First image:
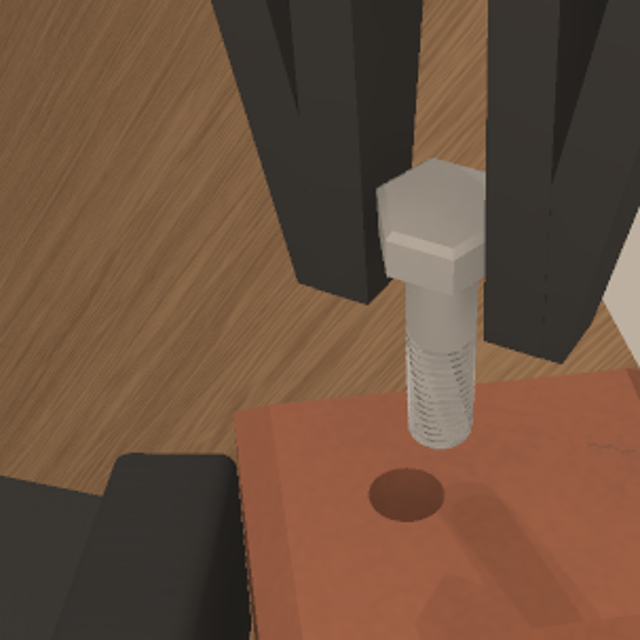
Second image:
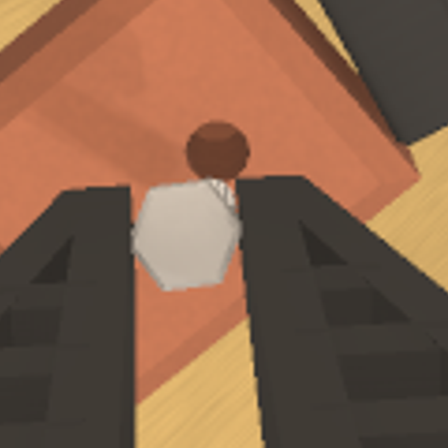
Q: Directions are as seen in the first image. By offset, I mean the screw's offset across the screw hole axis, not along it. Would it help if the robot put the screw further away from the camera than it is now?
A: No
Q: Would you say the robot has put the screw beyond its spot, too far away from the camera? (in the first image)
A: Yes
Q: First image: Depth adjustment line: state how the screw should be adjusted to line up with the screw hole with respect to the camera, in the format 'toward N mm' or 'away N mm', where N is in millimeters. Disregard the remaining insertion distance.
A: toward 2 mm
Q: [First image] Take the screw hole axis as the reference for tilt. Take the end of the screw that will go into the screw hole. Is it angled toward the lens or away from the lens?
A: Away from the lens
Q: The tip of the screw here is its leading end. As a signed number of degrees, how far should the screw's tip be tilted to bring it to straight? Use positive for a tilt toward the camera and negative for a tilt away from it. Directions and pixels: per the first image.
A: +13°
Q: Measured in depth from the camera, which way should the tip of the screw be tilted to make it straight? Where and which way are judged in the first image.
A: Toward the camera
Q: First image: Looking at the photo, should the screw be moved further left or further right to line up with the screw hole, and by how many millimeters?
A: Further left, 2 mm
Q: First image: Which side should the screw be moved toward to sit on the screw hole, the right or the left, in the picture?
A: left
